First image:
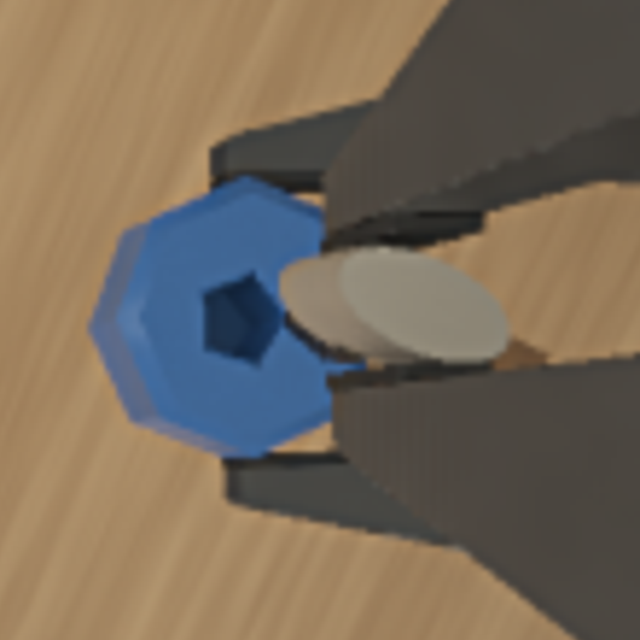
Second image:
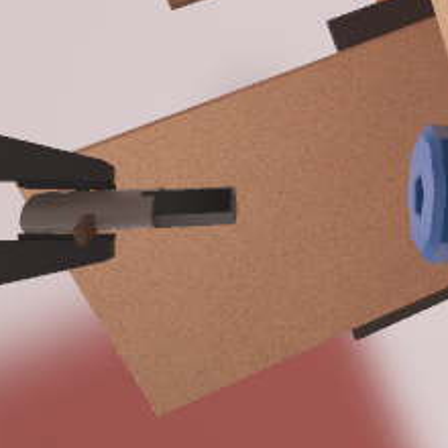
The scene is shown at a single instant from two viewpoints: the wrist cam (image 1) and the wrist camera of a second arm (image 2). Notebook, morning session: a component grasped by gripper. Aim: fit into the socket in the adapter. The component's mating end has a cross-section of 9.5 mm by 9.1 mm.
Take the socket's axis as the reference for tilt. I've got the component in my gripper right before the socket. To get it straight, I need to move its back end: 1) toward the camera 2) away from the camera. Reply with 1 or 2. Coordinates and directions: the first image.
2

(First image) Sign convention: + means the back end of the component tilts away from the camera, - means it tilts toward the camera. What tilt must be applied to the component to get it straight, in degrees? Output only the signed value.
+9

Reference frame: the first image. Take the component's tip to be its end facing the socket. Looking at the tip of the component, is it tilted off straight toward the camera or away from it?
Away

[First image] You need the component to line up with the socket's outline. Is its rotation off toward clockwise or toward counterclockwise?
It's off toward clockwise.

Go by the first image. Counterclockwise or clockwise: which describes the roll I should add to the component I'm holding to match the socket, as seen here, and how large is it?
Counterclockwise, 25°.

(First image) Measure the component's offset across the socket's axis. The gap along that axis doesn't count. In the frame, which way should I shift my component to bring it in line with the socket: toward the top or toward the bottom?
top

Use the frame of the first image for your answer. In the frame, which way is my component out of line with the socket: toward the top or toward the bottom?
bottom

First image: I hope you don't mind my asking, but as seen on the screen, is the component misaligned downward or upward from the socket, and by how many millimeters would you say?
Downward, 1.5 mm

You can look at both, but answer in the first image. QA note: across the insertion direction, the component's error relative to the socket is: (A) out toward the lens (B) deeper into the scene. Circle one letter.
A
